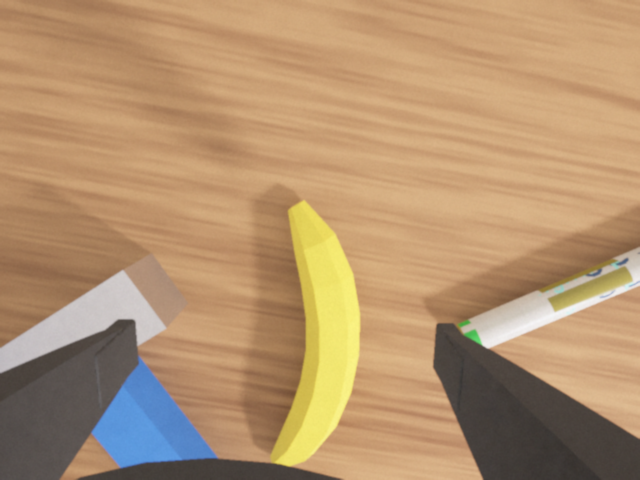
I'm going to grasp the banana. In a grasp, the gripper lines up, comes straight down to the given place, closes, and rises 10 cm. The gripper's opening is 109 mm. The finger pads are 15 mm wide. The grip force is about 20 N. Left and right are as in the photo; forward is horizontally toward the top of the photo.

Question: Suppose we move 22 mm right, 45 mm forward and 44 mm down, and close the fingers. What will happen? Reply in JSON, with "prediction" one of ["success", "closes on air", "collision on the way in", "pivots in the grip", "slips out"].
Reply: {"prediction": "closes on air"}
